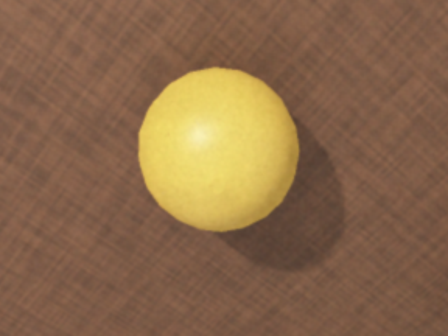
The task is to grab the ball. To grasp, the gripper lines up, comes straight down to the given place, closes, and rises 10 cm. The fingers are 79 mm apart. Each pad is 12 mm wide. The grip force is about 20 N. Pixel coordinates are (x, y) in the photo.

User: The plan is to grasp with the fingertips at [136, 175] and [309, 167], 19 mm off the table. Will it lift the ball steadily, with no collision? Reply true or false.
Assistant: true
